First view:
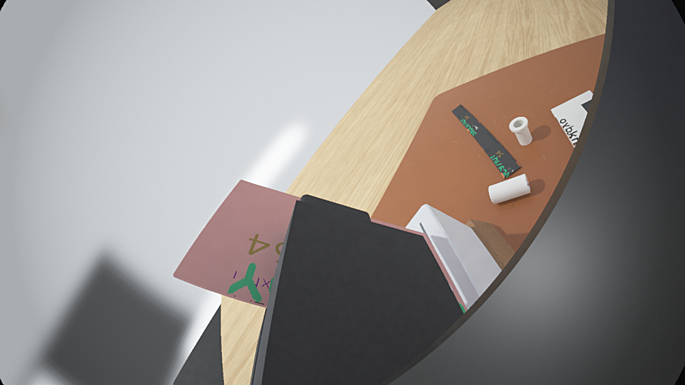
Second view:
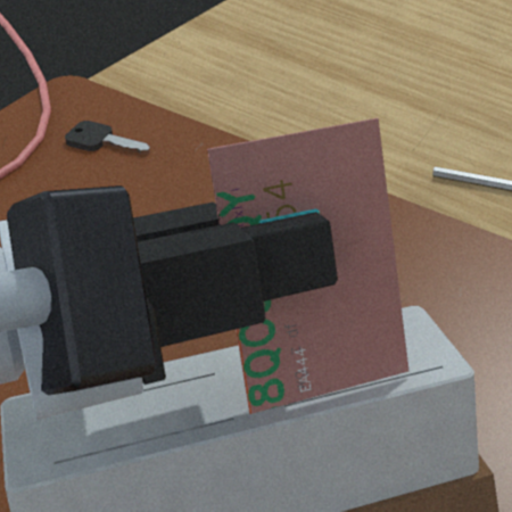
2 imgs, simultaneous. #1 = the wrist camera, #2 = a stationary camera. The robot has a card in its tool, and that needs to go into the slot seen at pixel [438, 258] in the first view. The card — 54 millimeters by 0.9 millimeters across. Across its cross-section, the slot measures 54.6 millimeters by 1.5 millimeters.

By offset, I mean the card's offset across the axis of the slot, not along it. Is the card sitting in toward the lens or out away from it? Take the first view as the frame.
in
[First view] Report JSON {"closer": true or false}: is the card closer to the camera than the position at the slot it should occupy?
{"closer": true}
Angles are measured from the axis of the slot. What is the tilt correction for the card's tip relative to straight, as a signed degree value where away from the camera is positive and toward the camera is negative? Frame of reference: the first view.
+4°
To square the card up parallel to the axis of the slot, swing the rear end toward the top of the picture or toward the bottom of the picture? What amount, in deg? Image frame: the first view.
7 deg up
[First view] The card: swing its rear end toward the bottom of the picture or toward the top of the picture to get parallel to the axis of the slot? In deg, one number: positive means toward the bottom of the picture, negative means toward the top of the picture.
-7
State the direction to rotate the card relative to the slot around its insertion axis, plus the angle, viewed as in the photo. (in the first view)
clockwise, 2°
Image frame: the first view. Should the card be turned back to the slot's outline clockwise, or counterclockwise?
clockwise
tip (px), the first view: (447, 273)
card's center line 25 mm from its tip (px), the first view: (394, 263)
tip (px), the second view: (331, 392)
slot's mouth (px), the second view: (365, 385)
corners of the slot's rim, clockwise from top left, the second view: (286, 404), (439, 366), (441, 368), (287, 406)
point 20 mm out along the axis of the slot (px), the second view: (360, 332)
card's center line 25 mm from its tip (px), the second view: (321, 319)
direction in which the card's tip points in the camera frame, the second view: [0.10, 0.96, 0.24]
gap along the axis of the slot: 2.2 mm
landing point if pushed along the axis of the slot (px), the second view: (331, 398)
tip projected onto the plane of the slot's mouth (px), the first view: (451, 274)
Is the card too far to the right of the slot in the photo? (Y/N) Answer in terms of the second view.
N
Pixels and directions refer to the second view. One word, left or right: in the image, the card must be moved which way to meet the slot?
right
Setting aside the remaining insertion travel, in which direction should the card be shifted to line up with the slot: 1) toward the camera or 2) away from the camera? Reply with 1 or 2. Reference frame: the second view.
2
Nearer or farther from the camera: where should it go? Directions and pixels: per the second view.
farther
